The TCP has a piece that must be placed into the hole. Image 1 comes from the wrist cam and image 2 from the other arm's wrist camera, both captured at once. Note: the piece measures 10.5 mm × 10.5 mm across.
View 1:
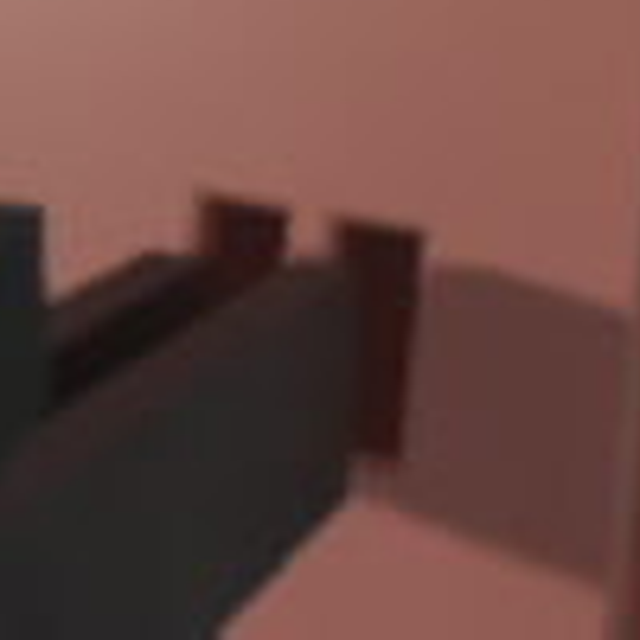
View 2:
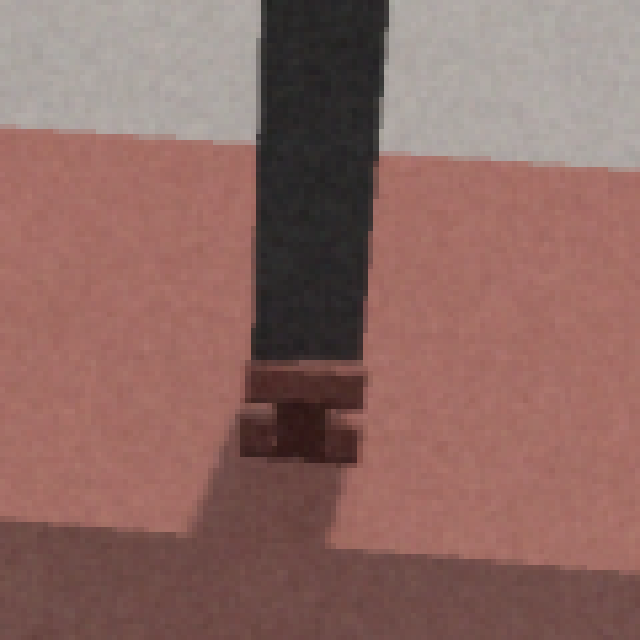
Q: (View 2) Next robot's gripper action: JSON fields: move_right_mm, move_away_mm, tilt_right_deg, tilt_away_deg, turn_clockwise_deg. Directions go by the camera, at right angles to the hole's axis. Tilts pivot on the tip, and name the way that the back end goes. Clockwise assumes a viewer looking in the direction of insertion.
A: {"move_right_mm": 0.0, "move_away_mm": 0.0, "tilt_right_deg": 0, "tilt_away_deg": 0, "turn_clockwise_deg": 5}
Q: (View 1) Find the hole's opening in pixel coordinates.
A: (297, 336)
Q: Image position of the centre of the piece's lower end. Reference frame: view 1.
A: (249, 370)
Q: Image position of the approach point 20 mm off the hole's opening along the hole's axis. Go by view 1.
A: (213, 398)
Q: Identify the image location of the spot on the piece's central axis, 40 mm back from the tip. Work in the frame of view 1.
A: (32, 533)
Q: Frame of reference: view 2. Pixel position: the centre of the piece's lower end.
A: (306, 327)
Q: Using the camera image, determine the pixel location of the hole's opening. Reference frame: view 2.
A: (301, 412)
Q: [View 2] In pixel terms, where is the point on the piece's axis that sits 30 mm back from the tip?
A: (319, 78)
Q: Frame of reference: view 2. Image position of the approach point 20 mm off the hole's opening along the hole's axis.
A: (309, 264)
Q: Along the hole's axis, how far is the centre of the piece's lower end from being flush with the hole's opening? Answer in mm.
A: 11.8 mm
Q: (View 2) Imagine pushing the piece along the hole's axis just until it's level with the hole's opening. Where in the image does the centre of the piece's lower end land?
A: (301, 412)
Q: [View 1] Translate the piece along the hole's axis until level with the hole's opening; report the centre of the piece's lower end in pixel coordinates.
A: (296, 335)
